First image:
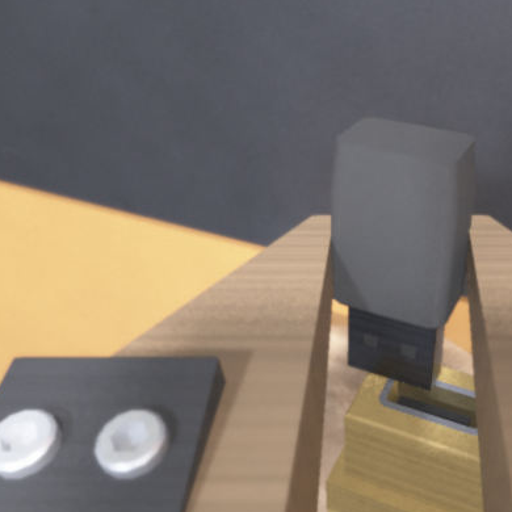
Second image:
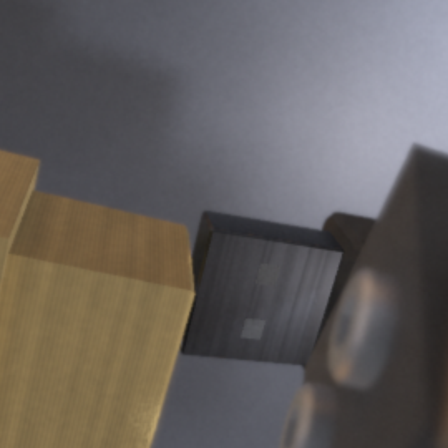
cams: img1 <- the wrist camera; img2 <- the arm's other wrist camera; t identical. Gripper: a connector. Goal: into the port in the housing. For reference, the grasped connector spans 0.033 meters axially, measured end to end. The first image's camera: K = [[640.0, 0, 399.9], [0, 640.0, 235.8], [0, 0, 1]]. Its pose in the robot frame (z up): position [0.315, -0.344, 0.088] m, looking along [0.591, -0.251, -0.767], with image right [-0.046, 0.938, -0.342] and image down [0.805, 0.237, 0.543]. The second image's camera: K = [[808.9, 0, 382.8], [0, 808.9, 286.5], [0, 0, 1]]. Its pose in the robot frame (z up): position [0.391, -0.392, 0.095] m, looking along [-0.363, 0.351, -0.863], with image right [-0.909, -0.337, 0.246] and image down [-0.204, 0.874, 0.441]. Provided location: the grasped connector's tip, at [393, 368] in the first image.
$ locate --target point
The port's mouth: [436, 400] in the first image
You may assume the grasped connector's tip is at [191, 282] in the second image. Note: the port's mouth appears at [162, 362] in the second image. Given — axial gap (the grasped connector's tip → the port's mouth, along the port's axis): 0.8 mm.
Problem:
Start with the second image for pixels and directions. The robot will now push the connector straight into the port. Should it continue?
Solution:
Not yet. Swing the connector's tail end 5° toward the bottom of the picture and 4° to the near side, pivoting on its leading end. Shift the connector 7.1 mm toward the bottom of the picture and 1.1 mm to the far side. Then slide it straight in.

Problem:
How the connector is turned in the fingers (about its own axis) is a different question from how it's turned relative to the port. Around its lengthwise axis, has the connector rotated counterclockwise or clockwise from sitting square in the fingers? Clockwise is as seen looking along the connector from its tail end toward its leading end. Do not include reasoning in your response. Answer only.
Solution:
clockwise

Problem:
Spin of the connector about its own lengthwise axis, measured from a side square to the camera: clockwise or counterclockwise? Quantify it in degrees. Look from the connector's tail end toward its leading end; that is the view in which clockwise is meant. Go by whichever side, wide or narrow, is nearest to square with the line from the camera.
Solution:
counterclockwise, 24°
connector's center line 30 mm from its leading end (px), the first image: [405, 165]
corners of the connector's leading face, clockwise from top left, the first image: [360, 347], [441, 370], [430, 392], [346, 366]
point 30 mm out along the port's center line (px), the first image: [458, 210]
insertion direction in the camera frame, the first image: [-0.05, 0.81, 0.59]
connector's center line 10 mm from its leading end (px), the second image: [300, 296]
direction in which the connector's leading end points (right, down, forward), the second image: [-0.89, -0.13, -0.44]
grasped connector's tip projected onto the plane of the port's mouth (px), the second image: [181, 280]
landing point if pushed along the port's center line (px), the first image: [393, 373]

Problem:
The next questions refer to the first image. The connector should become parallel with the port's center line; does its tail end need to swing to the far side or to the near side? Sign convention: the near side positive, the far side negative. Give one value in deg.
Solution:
6

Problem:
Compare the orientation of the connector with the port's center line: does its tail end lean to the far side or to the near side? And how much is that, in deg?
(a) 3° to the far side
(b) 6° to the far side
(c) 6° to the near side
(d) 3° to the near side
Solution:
b

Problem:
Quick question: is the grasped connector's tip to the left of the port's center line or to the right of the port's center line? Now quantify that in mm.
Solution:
left, 5.9 mm

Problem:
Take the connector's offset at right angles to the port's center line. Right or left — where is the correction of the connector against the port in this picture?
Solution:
Right

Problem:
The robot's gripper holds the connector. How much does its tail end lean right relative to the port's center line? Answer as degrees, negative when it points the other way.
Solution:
0
